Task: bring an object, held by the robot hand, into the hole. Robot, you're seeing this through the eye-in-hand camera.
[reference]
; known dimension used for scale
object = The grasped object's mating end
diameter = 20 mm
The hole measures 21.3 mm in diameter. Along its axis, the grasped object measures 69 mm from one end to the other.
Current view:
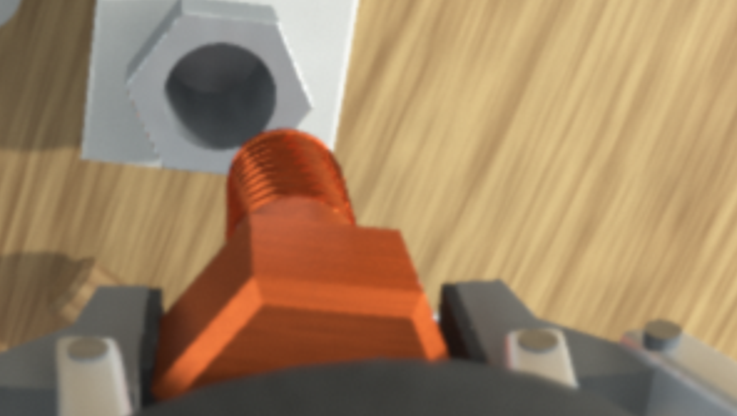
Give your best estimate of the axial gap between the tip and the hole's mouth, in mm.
23 mm
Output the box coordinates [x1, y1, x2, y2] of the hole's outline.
[163, 42, 276, 150]
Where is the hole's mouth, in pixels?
(220, 97)
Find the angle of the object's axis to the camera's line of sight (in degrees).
22°
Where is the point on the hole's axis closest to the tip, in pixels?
(226, 140)
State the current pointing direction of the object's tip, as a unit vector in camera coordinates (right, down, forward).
[0.00, -0.19, 0.98]
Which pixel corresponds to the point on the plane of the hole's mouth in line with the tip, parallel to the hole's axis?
(271, 134)
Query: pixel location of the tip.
(284, 181)
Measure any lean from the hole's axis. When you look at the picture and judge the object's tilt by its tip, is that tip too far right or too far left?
The tip is too far right.
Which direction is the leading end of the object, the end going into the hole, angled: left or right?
right
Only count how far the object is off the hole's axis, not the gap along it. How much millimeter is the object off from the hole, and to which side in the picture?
8 mm to the right
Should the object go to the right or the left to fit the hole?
It should go to the left.
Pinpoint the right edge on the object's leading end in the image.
(336, 170)
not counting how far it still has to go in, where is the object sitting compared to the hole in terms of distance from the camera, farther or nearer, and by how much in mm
farther, 9 mm
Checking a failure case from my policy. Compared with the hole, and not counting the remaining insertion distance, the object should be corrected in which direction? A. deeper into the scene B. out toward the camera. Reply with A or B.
B
